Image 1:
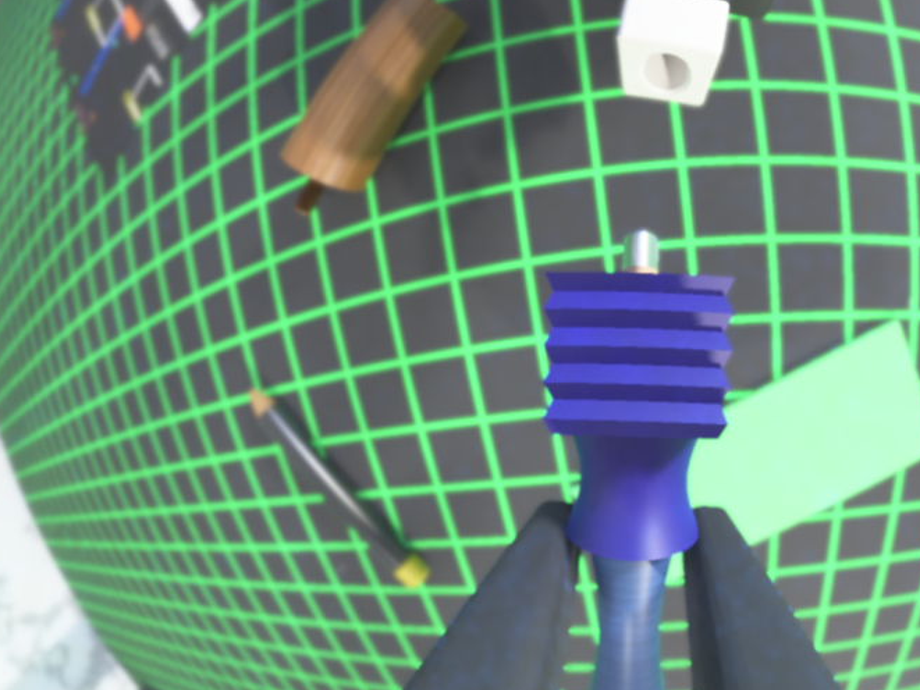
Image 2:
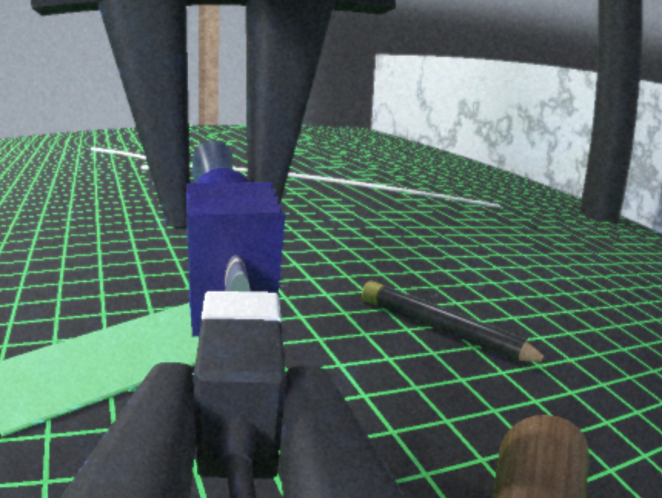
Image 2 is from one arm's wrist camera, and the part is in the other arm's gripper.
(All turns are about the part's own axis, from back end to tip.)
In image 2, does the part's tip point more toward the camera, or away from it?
toward

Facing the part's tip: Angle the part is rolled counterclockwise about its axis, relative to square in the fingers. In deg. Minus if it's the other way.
0.0
